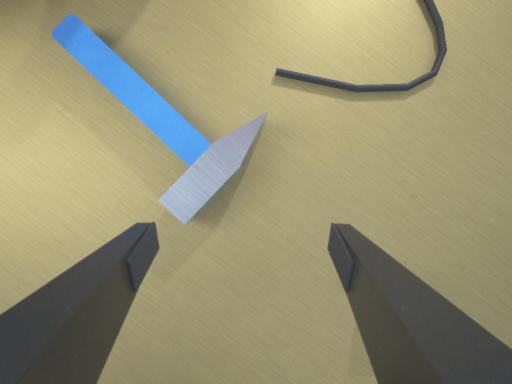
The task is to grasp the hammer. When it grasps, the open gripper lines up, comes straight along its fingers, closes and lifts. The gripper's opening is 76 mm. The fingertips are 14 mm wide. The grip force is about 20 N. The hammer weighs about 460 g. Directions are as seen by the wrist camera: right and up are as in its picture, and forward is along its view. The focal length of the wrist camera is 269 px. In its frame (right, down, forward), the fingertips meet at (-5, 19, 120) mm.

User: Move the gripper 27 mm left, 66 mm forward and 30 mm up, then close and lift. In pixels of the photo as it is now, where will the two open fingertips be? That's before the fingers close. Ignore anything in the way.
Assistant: (153, 176) and (264, 177)

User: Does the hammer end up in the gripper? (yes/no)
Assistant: no

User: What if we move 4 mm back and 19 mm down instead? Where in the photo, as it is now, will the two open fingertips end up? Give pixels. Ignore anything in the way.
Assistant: (154, 281) and (331, 282)
